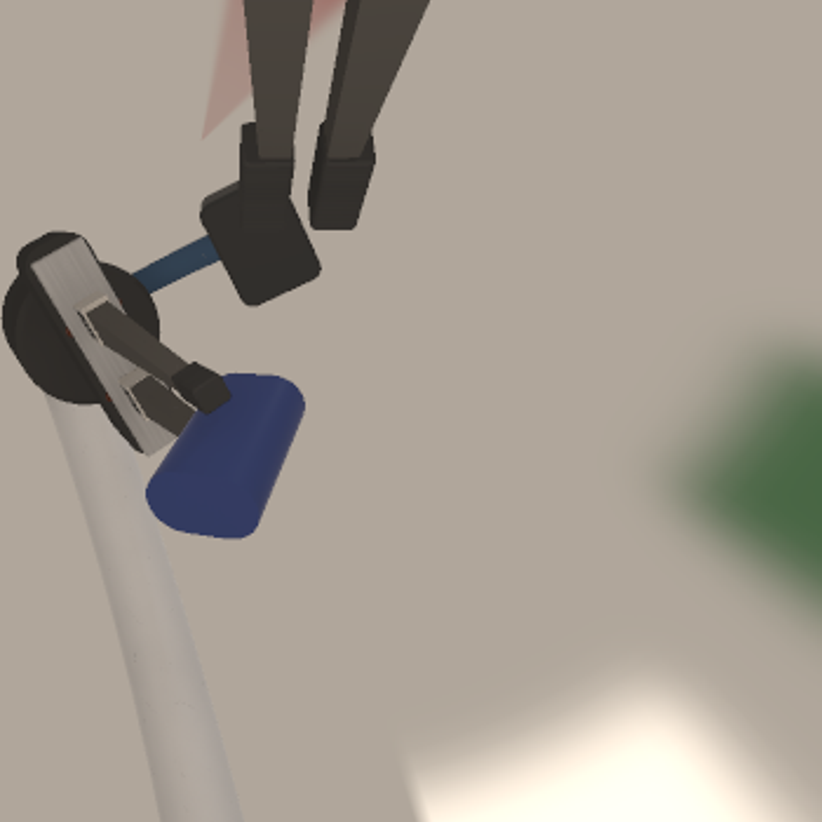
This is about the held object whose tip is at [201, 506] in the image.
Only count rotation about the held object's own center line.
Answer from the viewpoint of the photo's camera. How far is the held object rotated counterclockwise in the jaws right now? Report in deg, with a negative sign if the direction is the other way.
-19.1
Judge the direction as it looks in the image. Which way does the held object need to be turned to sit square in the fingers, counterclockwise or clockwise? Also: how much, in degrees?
19.1° counterclockwise
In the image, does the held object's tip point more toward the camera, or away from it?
toward
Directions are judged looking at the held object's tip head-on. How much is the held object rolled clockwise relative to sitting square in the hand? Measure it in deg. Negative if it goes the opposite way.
19.1
